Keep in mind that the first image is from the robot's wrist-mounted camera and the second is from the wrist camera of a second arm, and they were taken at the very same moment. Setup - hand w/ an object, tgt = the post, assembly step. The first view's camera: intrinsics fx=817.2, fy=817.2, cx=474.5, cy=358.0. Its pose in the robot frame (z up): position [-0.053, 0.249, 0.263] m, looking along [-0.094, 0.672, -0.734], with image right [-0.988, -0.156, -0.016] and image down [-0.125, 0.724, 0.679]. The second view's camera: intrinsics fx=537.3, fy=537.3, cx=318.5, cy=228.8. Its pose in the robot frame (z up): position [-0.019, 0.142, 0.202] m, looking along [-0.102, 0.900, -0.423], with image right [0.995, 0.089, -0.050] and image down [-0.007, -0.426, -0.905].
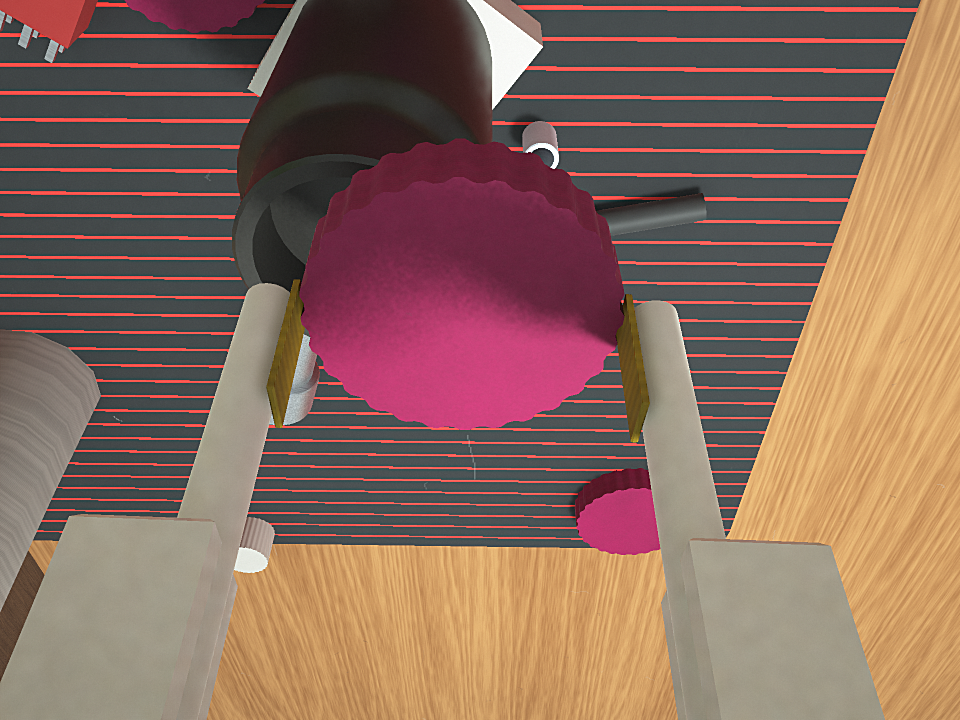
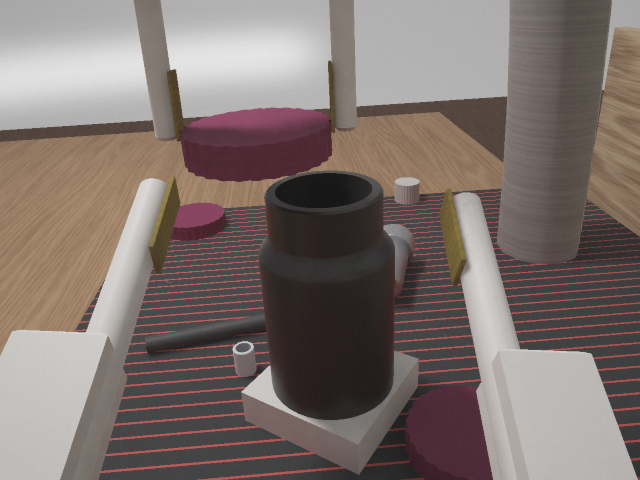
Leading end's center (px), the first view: (463,278)
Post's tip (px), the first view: (350,262)
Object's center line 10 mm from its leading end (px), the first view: (462,311)
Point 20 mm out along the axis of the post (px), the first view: (337,322)
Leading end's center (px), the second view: (259,156)
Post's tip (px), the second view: (323,189)
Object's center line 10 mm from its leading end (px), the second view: (256,131)
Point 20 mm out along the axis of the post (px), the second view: (321,143)
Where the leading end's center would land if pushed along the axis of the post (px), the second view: (264,203)
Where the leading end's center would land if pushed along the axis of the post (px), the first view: (465,219)
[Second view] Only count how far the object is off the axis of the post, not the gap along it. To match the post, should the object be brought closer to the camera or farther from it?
Farther
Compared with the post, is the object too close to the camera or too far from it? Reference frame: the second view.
Too close
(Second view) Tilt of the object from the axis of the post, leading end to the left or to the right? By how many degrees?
Right, 0.6°
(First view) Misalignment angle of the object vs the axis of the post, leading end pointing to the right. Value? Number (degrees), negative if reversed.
-0.6
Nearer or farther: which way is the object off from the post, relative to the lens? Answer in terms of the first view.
Nearer
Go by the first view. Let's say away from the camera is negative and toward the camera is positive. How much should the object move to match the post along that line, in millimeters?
-15 mm
